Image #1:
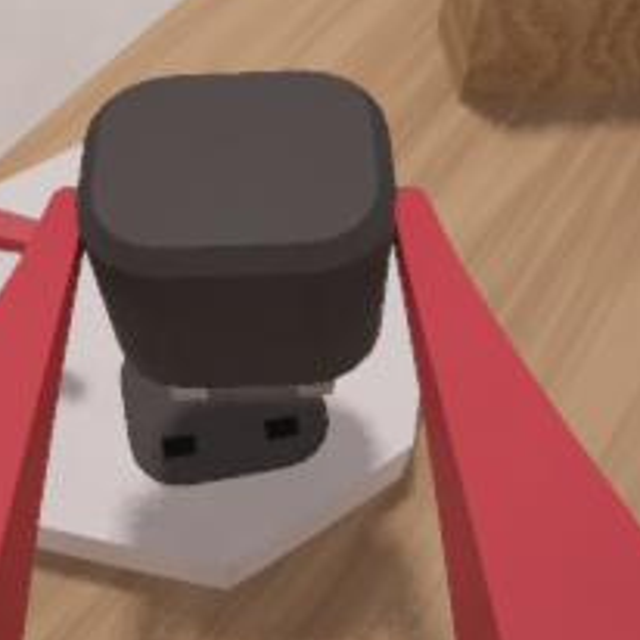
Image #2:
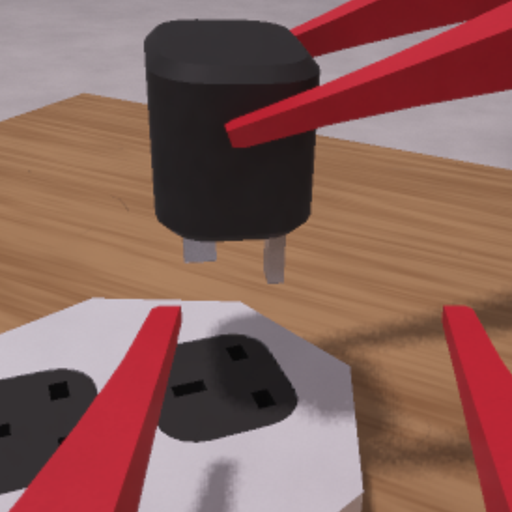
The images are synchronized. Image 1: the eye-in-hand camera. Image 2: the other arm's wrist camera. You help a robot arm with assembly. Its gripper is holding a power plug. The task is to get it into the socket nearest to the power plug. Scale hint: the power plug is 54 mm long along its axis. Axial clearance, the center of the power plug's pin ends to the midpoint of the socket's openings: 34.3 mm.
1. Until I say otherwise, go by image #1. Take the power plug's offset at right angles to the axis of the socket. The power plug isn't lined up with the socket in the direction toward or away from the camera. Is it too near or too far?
Too near
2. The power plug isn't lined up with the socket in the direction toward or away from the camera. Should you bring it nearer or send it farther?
Farther
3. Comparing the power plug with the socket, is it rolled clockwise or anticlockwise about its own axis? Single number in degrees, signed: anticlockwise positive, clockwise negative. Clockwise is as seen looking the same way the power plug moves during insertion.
-11
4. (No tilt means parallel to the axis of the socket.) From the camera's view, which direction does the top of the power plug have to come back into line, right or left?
Right
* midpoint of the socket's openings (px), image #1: [222, 397]
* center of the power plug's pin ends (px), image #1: [253, 341]
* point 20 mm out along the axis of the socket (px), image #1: [219, 354]
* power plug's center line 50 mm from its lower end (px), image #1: [235, 171]
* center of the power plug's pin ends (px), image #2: [229, 257]
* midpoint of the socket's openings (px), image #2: [216, 382]
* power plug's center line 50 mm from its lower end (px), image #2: [229, 59]
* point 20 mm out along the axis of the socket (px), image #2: [214, 320]
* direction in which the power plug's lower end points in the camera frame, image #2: [-0.06, 0.84, 0.54]
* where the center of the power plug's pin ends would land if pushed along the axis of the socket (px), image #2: [231, 365]
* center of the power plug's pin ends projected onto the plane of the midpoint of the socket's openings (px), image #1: [253, 418]
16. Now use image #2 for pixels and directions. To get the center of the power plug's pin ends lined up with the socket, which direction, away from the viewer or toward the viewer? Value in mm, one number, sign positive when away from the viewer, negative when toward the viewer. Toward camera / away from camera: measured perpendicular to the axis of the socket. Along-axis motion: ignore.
-7.1
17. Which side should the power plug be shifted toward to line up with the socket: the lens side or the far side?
the lens side
